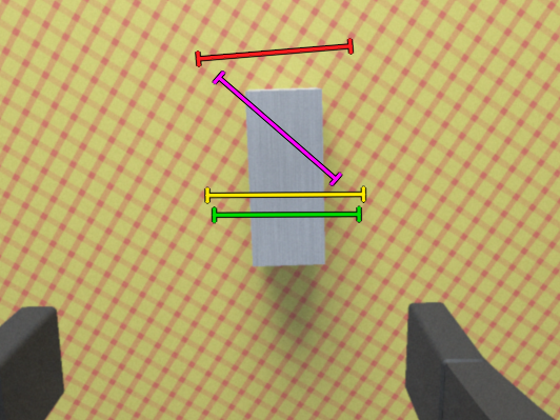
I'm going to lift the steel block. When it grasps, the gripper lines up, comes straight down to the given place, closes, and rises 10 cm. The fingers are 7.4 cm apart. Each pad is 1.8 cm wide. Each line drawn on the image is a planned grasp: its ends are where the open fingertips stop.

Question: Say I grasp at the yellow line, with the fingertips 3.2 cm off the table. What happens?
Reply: It's held firmly, and lifts cleanly.
